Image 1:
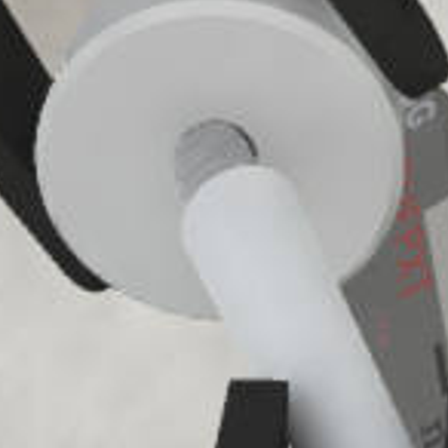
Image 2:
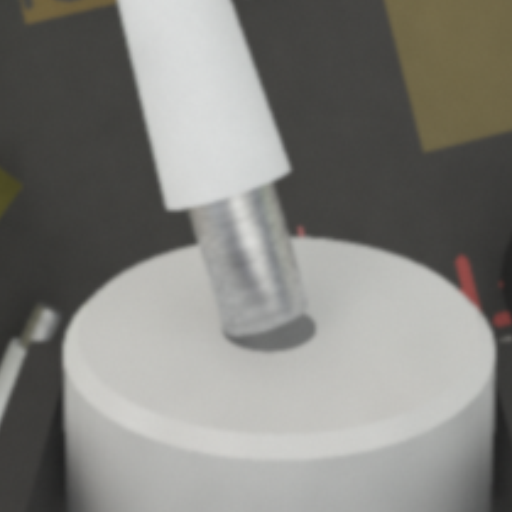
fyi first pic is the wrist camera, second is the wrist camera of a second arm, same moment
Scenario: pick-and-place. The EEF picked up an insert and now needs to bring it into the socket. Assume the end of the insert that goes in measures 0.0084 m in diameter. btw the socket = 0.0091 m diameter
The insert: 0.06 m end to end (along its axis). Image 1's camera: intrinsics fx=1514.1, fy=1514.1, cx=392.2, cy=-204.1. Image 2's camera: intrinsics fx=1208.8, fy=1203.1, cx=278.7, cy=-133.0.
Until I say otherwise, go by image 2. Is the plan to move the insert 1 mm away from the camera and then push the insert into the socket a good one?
Not yet. Swing the insert's tail end 17° right and 13° towards the camera, pivoting on its leading end. Then make that move, and guide it straight in.
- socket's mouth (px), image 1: (217, 157)
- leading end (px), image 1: (208, 155)
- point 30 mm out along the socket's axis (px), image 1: (179, 334)
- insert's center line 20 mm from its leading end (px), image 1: (260, 260)
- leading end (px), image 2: (267, 318)
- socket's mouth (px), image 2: (269, 327)
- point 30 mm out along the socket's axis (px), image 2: (269, 20)
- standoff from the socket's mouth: 2 mm
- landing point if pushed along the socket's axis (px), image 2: (267, 335)
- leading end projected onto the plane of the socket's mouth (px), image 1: (210, 147)

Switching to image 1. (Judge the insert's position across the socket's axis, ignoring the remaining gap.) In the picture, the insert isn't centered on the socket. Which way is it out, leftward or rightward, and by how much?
Leftward, 1 mm

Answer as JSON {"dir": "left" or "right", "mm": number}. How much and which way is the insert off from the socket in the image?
{"dir": "left", "mm": 1}

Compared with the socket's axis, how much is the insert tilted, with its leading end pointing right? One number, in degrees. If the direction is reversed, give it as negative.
-21

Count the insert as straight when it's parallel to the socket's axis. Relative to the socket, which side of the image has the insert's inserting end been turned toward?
Left
